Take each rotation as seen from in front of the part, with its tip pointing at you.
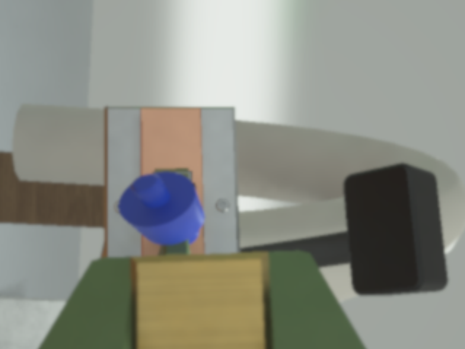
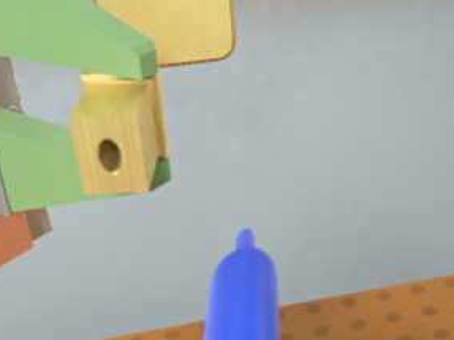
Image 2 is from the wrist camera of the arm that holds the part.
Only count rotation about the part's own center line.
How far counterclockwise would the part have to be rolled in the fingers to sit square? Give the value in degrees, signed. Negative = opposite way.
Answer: -16

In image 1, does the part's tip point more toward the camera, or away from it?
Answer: toward
